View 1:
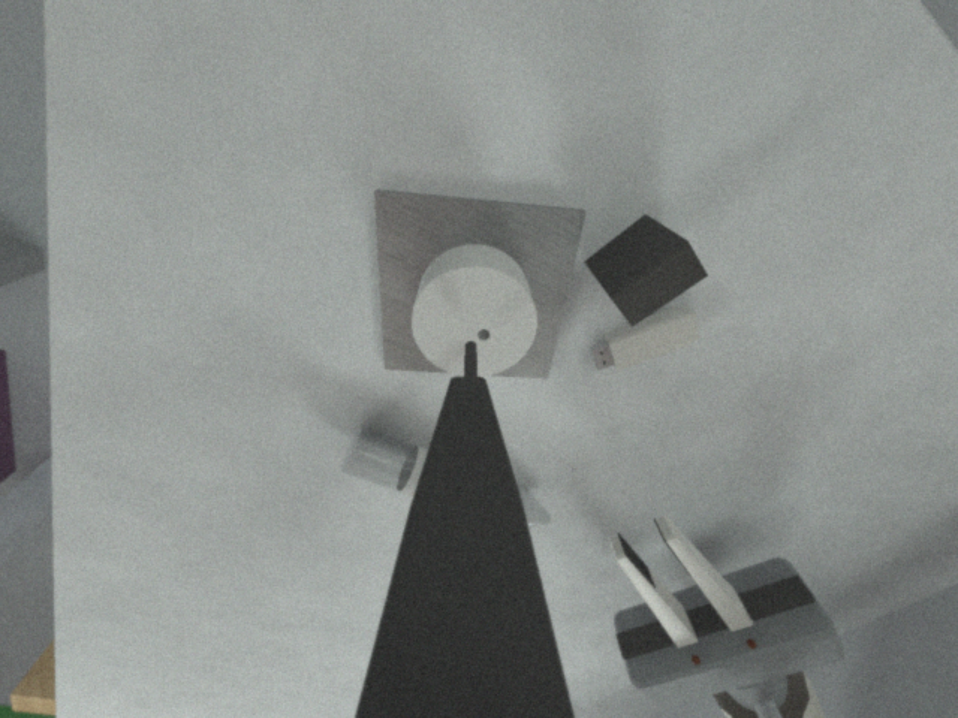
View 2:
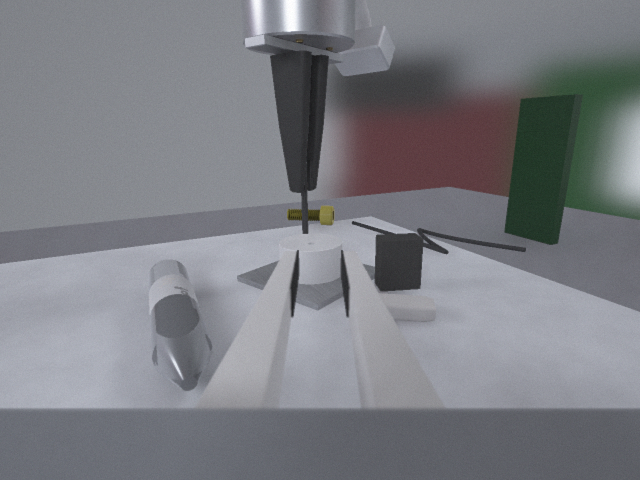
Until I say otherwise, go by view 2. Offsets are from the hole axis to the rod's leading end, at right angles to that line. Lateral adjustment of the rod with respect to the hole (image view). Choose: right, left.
Right

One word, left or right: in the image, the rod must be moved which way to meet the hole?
right

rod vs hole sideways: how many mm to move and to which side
4.6 mm, right

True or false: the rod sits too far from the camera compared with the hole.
True
